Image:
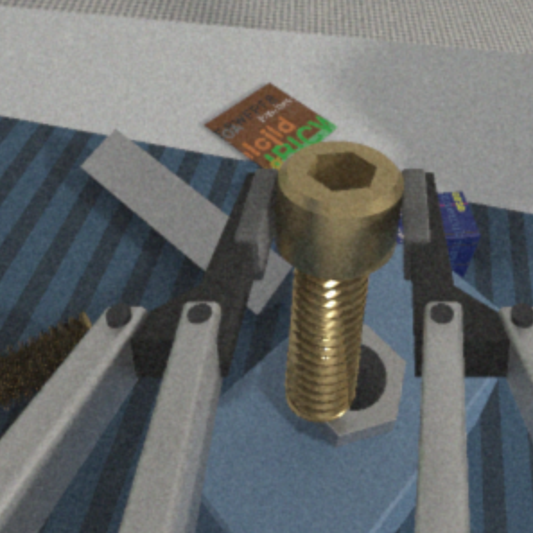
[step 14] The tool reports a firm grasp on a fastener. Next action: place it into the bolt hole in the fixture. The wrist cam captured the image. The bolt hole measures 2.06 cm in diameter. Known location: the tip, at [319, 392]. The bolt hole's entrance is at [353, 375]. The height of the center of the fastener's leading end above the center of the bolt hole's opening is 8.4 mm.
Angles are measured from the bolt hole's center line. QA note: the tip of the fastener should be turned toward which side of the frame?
Left

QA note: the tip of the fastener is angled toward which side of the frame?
Right

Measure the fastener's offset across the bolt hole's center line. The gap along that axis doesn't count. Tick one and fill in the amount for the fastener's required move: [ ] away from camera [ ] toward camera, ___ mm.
Away from camera, 12 mm

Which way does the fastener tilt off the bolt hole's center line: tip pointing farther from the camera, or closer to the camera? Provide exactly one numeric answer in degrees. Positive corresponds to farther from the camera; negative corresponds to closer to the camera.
-12

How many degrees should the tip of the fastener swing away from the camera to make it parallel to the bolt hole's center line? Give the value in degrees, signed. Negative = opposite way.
12
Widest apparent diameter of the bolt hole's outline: 70 px
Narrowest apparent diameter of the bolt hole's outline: 66 px
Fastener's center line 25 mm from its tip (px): [326, 323]
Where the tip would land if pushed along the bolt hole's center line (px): [316, 407]
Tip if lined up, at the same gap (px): [357, 359]
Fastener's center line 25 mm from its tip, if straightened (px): [331, 342]
